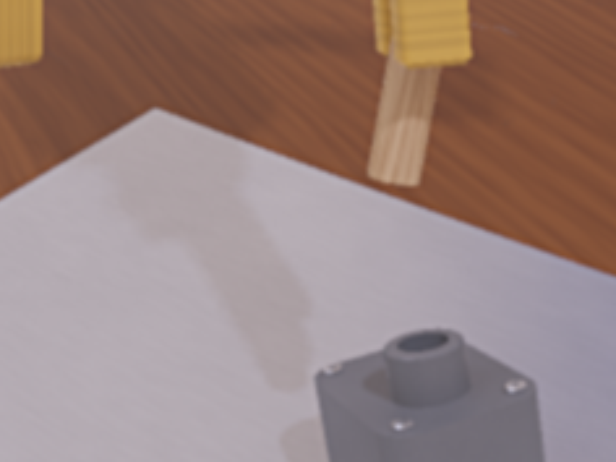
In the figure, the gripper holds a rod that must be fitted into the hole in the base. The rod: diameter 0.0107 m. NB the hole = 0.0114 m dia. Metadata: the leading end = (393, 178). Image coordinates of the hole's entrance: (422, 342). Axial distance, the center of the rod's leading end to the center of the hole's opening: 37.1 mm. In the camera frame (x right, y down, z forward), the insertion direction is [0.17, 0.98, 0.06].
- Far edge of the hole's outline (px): (421, 333)
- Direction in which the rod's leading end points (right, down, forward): [-0.17, 0.98, 0.06]
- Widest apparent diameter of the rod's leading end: 52 px
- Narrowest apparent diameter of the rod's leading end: 9 px
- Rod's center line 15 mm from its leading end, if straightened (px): (381, 107)
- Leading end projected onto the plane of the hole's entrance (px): (419, 345)
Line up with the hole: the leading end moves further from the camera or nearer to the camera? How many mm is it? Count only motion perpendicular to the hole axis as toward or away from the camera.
1.6 mm further
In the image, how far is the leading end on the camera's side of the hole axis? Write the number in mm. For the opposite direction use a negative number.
+1.6
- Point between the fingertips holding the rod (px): (421, 58)
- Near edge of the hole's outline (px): (424, 351)
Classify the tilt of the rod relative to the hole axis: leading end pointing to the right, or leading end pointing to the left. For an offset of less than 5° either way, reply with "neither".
Left
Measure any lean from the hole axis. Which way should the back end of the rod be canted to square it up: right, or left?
It should be canted left.
